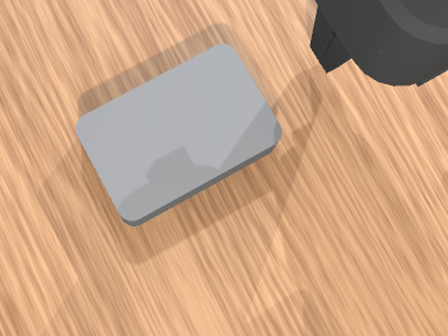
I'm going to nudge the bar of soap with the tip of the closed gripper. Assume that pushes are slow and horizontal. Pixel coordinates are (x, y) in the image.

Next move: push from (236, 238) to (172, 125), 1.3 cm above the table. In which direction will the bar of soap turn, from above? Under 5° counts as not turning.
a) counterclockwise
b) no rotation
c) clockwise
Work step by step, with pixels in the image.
In the image, it goes mostly up.
The center of mass is at (178, 135).
The push's line passes through the center of mass.
Pushing up, through the center of mass, slides it with almost no turn.
Answer: b
